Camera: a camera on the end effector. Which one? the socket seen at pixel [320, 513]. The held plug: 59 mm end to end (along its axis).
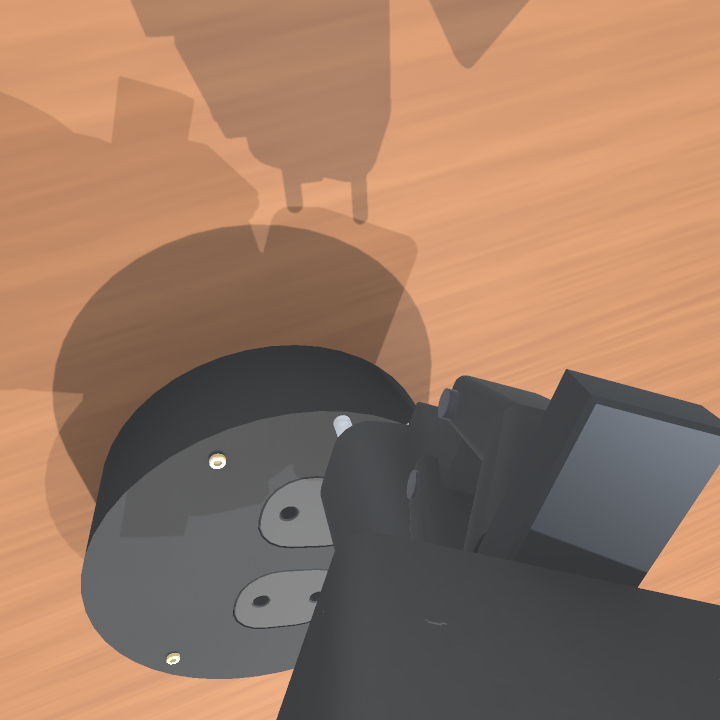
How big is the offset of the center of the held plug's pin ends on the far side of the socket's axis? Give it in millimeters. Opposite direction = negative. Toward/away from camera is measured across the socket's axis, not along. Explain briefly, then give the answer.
Leading end at x=376, y=425, socket at x=320, y=513
Gap along the axis ≈ 5.3 mm
Pushed straight in, it lands at x=369, y=412
Its miss has a component of 74.4 px towards the camera
Scale that way ≈ 2.54 px/mm
Offset = 74.4 / 2.54 = 29.3 mm
=> -29.3

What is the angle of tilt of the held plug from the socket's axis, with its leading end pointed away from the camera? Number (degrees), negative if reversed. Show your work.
Leading end at x=376, y=425
20 mm back along its center line: x=400, y=475
If it were straight, that would be at x=404, y=479
The difference has a component of 4.9 px towards the camera
At about 3.04 px/mm, that's 4.9 / 3.04 = 1.6 mm
Its back end leans asin(1.6 / 20) = 5° that way, so its leading end points away from the camera
=> 5
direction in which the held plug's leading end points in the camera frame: [-0.25, -0.43, 0.87]
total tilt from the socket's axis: 5°
